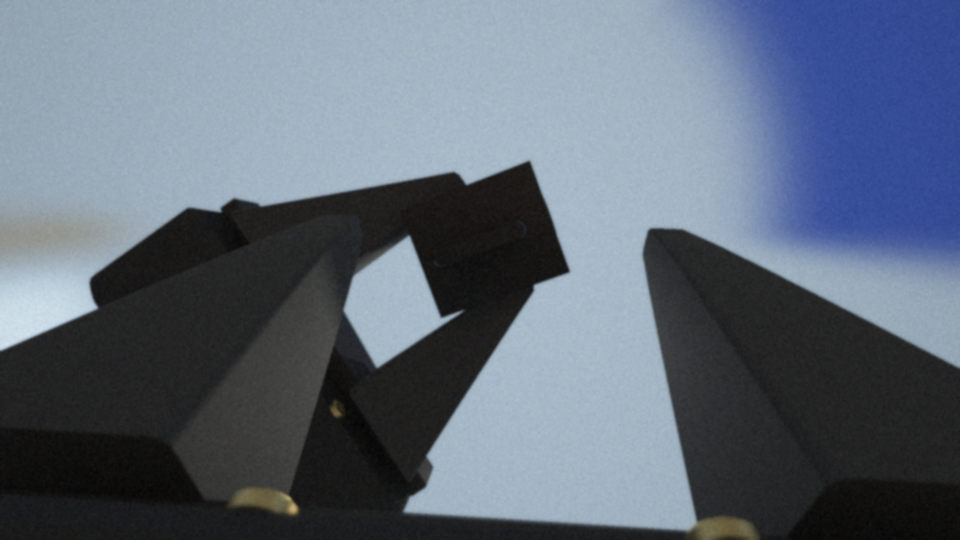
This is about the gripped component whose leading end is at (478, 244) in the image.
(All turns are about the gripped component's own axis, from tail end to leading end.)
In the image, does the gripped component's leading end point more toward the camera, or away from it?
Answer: Toward
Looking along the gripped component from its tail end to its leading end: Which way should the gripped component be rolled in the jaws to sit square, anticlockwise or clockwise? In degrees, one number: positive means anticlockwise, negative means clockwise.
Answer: -14
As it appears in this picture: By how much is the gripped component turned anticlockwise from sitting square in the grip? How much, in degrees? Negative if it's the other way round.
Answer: -14
